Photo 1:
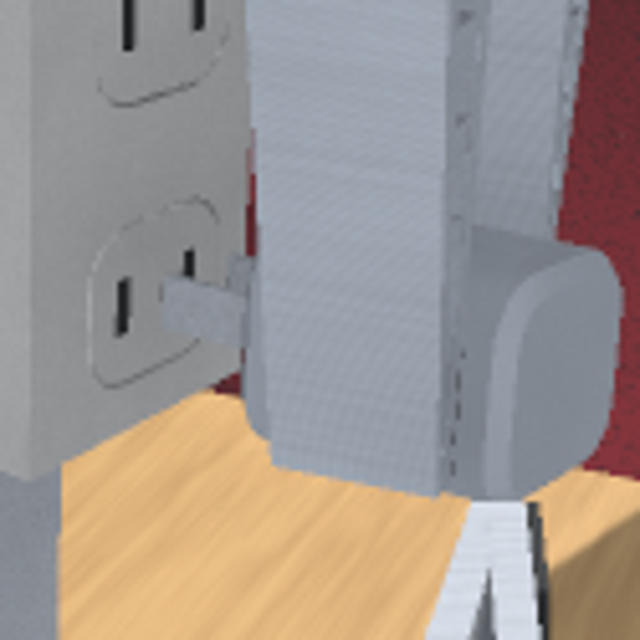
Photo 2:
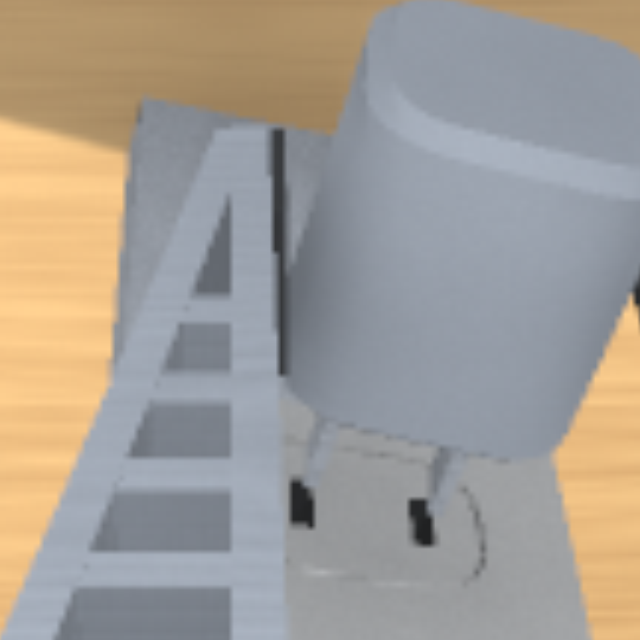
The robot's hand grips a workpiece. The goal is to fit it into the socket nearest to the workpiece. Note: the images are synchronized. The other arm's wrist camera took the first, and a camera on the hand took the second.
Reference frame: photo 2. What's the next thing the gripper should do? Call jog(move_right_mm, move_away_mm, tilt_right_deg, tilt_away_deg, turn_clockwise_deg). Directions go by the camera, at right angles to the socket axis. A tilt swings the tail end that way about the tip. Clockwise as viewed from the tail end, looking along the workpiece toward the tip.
jog(0.1, 1.8, -1, 3, -5)

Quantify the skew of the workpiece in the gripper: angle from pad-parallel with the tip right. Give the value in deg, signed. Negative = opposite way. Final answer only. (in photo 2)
-14

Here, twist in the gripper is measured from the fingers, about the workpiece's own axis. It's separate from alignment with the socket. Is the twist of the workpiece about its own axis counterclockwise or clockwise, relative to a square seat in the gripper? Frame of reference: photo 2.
Clockwise

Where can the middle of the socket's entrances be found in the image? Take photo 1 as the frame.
(156, 291)

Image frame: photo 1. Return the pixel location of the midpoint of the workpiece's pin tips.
(196, 289)

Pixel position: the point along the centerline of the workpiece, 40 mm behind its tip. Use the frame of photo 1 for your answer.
(492, 362)

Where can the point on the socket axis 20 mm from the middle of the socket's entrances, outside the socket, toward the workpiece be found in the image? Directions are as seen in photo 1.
(293, 335)

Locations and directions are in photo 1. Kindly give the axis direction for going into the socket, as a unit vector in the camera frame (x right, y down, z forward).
[-0.83, -0.24, 0.51]

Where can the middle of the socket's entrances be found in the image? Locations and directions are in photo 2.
(362, 512)

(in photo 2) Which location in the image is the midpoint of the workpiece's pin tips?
(373, 482)

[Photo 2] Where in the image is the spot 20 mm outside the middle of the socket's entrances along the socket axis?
(419, 362)

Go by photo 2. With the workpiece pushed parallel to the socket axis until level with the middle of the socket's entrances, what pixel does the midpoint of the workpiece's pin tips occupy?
(357, 522)

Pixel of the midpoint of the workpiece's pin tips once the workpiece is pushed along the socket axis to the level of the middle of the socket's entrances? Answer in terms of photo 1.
(159, 277)
